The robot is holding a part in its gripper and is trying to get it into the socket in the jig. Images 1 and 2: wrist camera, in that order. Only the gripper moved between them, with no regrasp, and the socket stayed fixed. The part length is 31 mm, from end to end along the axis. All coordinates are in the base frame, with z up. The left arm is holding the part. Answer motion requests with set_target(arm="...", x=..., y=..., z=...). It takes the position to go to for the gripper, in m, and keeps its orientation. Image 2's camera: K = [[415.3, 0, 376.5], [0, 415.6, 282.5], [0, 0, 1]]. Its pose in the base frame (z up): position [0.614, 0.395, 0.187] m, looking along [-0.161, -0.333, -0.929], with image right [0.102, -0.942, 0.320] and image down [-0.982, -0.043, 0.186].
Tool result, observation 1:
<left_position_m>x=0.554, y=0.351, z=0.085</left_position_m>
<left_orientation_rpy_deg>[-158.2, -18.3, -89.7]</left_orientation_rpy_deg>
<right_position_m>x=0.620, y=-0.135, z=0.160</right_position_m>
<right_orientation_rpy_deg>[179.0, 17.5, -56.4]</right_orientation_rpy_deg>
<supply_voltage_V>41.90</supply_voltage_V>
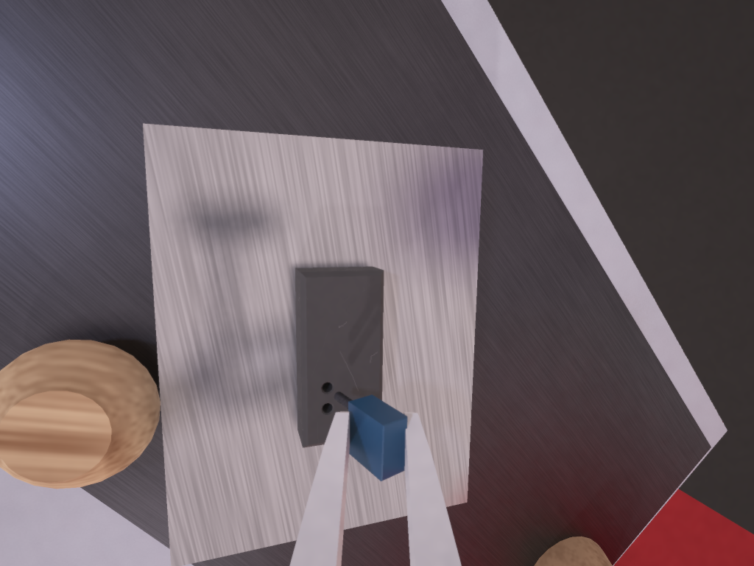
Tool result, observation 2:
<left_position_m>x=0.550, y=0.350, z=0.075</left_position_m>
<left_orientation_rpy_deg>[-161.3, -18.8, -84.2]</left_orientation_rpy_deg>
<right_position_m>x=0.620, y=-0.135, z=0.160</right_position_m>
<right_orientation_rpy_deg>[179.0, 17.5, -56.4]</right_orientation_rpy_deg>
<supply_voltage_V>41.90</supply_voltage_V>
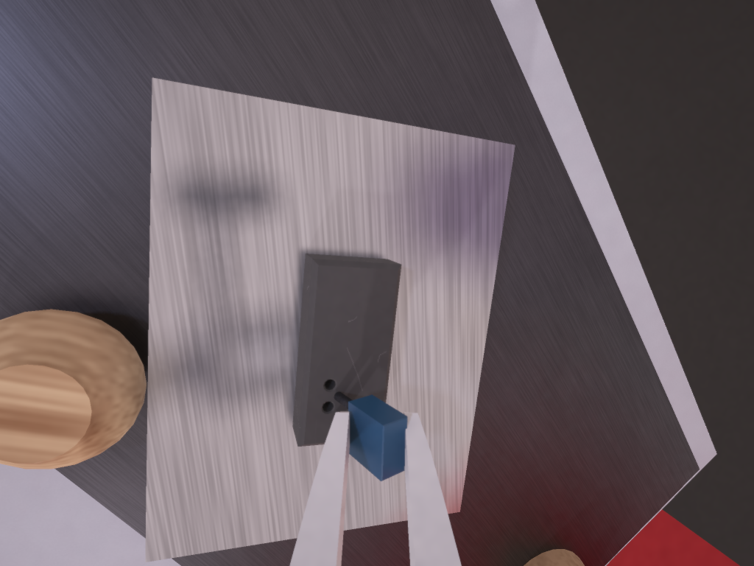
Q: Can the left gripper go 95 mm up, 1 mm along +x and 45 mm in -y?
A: set_target(arm="left", x=0.551, y=0.305, z=0.170)

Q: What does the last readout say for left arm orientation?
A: [-161.3, -18.8, -84.2]
